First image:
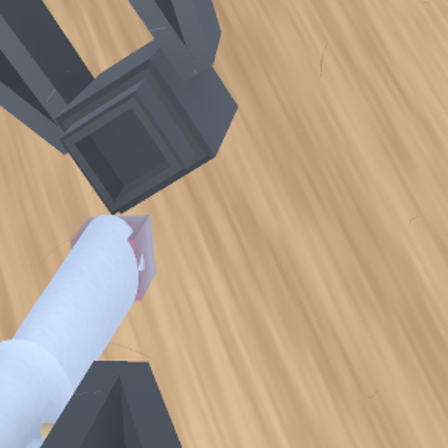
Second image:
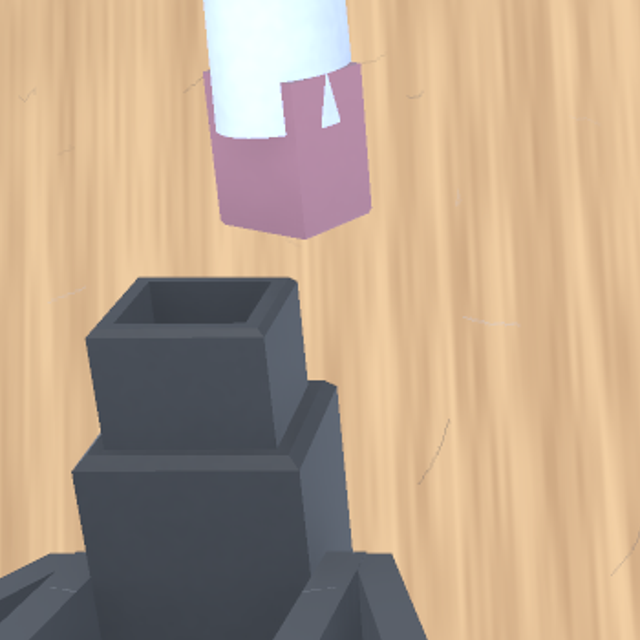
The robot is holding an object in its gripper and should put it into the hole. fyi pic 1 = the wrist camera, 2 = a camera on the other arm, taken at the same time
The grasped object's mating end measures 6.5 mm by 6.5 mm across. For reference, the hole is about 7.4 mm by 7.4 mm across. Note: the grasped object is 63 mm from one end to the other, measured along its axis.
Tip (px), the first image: [123, 244]
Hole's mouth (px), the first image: [123, 155]
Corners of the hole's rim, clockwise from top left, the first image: [74, 143], [131, 107], [171, 166], [114, 201]
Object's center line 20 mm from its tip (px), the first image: [82, 308]
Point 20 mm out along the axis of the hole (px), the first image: [85, 208]
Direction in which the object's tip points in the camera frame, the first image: [0.04, -0.34, 0.94]
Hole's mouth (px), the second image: [195, 301]
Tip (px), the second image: [297, 218]
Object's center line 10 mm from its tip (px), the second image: [281, 53]
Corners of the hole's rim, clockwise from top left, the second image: [148, 281], [271, 281], [245, 323], [113, 323]
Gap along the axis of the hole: 2.7 mm
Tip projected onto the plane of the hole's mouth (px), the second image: [301, 261]
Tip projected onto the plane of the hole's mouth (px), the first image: [127, 237]
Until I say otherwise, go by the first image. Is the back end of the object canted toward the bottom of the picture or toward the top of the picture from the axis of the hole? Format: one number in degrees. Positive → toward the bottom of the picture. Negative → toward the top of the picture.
-1
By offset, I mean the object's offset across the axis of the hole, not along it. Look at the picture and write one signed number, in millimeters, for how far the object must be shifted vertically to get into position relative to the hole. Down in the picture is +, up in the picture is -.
-9.1 mm
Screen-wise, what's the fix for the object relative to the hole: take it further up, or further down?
Take it further up on the screen.
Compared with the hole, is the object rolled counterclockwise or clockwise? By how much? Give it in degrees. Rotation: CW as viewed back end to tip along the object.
29 degrees clockwise
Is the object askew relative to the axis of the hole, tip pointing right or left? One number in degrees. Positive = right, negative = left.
1
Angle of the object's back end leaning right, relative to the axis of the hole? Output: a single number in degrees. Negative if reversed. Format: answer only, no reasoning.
-1
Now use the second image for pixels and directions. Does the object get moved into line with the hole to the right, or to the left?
left
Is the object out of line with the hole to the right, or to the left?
right
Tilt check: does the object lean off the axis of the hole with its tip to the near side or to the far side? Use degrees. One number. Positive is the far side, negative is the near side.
1
